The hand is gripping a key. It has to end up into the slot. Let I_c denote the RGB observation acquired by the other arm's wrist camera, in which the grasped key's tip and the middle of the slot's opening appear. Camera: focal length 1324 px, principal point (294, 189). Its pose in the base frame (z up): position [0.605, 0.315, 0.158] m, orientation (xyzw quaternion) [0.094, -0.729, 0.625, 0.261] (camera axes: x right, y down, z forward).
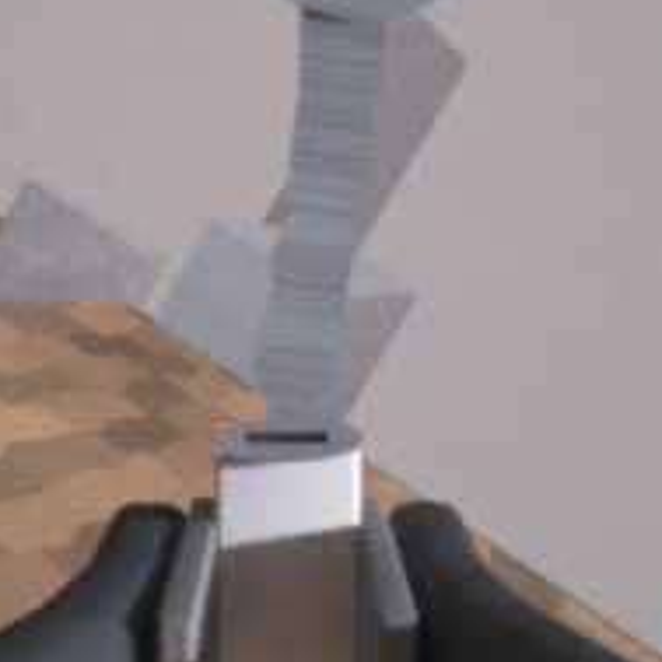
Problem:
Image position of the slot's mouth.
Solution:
(286, 438)
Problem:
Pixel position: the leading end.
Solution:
(284, 413)
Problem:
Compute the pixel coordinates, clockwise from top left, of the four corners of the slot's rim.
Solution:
(245, 432), (327, 432), (329, 444), (244, 444)
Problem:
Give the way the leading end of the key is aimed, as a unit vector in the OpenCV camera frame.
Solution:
[-0.14, 0.98, 0.13]
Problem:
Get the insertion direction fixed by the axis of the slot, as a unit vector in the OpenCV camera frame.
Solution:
[0.00, 0.99, 0.12]
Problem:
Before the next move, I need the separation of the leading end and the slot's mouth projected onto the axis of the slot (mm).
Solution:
4.7
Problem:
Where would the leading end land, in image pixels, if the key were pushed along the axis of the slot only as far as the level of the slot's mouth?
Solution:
(284, 474)
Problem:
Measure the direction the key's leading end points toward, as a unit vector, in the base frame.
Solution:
[-0.37, 0.05, -0.93]
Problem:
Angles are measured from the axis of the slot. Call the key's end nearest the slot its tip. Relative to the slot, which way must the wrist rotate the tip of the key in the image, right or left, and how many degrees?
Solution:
Right, 8.0 degrees
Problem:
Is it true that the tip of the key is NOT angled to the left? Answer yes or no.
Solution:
no
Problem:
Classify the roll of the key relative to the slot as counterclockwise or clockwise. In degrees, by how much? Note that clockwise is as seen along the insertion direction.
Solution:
1.4 degrees counterclockwise
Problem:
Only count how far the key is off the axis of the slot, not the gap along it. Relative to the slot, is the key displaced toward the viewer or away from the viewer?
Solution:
Toward the viewer
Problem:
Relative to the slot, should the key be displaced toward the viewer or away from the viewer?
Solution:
Away from the viewer
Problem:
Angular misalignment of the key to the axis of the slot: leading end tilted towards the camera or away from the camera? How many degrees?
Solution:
0.4 degrees away
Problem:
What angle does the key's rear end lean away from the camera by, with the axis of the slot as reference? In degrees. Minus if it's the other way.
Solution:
-0.4
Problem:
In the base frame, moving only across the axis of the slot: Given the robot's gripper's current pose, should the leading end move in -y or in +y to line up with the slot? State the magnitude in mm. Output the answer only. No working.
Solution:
8.5 mm -y
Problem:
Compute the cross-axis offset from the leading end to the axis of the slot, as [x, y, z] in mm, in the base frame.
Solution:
[-1.9, -8.5, 0.3]
